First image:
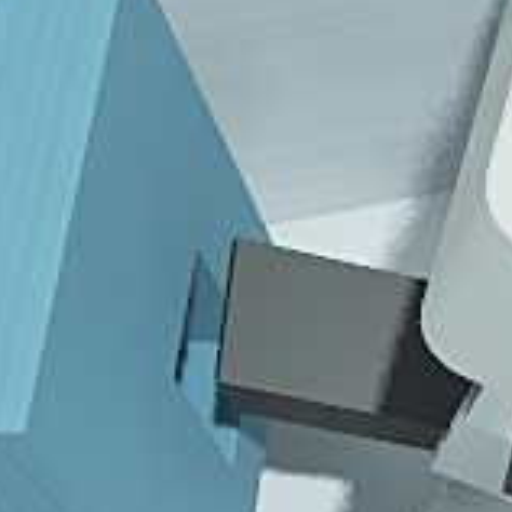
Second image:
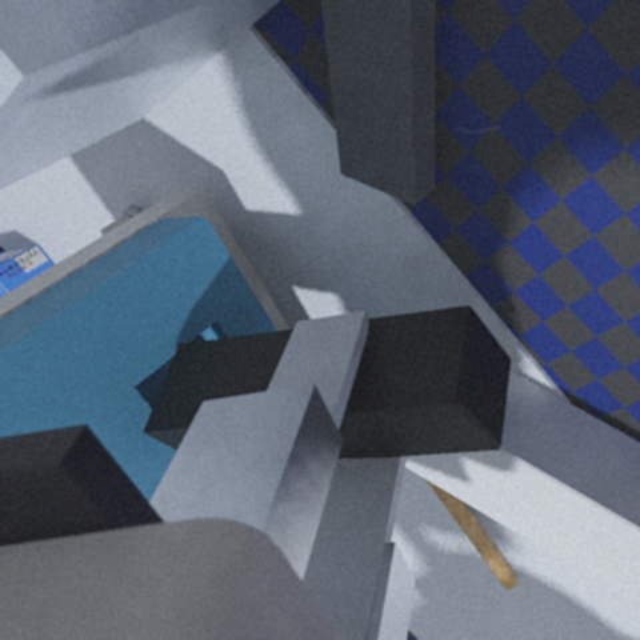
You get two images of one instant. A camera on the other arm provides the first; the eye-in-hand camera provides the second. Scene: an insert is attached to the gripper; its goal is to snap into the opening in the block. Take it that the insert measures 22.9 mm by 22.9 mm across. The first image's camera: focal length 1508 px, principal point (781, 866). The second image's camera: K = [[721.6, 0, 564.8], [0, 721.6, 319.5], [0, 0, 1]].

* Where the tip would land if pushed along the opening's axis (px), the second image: (182, 406)
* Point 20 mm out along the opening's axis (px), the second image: (256, 398)
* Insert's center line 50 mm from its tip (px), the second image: (373, 390)
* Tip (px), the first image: (230, 326)

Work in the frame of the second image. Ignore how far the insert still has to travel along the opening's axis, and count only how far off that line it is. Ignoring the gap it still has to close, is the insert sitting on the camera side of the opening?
Yes

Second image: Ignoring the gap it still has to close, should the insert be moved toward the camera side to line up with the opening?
No
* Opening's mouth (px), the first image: (216, 358)
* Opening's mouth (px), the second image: (206, 390)

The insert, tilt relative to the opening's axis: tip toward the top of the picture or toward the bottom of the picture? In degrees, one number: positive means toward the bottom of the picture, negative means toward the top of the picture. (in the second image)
12

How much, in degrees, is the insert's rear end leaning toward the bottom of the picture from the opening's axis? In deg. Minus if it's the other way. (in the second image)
-12

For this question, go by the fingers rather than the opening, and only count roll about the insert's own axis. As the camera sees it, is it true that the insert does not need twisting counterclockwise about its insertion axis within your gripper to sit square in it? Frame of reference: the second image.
Yes
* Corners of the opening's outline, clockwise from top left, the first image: (199, 245), (252, 342), (232, 464), (175, 376)
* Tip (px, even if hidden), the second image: (194, 408)
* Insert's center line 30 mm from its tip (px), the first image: (415, 366)

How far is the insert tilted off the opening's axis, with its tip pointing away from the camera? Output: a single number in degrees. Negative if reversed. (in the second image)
-12
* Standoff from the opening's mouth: 4.9 mm

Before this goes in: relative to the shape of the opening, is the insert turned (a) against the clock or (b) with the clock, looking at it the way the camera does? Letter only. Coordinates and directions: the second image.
a
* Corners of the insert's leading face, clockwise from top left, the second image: (177, 348), (236, 389), (210, 465), (144, 430)
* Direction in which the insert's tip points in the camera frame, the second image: [-0.95, 0.12, 0.29]
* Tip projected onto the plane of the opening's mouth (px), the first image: (201, 326)
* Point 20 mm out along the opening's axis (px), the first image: (333, 361)

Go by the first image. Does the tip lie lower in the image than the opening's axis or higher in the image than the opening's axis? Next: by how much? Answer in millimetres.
Higher, 5.1 mm

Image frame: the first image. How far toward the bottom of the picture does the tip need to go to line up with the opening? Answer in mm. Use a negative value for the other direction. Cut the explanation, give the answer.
5.1
